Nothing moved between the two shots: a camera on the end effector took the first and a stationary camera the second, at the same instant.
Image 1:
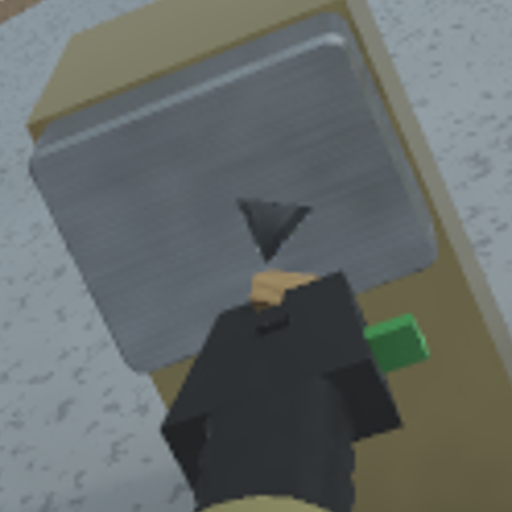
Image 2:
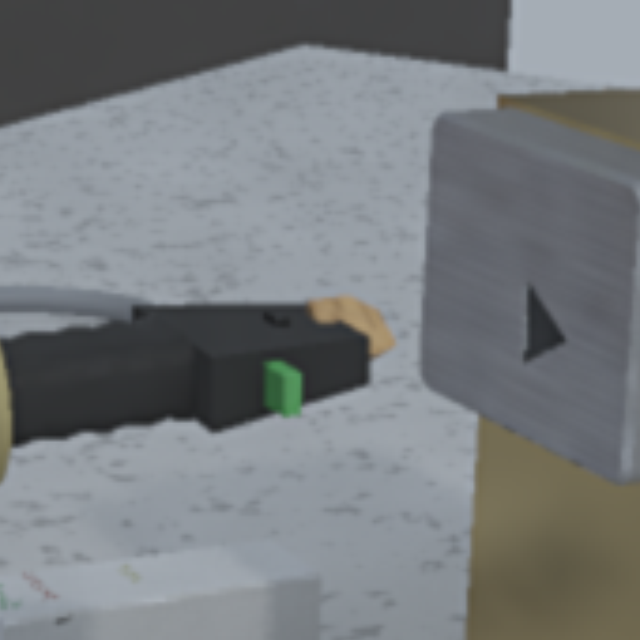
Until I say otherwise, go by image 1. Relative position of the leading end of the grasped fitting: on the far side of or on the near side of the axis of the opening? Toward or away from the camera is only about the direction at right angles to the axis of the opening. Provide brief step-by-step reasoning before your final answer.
Image 1: tip at (292, 284), opening at (271, 224)
Image 2: tip at (385, 337), opening at (538, 328)
Let g be the gap along the axis, d the offset away from image 1's camera, and s the offset to the right in image 1
s ≈ 3.0 mm
In image 1 it looks 7.2 mm out along the axis: 0.44 g + 0.9 d - 0.02 s = 7.2
In image 2 it looks 18.3 mm out along the axis: 0.84 g + 0.37 d - 0.4 s = 18.3
Solving: g = 25.1 mm, d = -4.2 mm
Answer: Near side
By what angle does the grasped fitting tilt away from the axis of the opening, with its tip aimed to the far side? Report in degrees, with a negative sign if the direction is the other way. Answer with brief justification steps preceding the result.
If it were straight, the grasped fitting would be seen about 28° from end-on
It's seen about 33° from end-on
Its rear end leans 33 - 28 = 5° to the far side, so its tip points to the near side
Answer: -5
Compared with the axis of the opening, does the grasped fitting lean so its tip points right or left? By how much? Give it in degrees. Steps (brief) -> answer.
Tip at (292, 284)
30 mm back along its center line: (278, 447)
If it were straight, that would be at (292, 428)
The difference has a component of 13.9 px left
At about 9.7 px/mm, that's 13.9 / 9.7 = 1.4 mm
Its rear end leans asin(1.4 / 30) = 3° that way, so its tip points right
Answer: 3° right
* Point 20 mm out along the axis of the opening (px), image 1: (268, 294)
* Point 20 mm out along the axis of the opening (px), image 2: (401, 344)
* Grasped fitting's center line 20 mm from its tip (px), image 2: (228, 359)
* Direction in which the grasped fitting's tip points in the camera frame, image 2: [0.84, -0.11, 0.53]
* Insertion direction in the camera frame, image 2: [0.79, -0.07, 0.60]
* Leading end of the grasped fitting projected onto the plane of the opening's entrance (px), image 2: (559, 317)
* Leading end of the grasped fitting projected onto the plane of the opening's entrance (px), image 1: (292, 197)
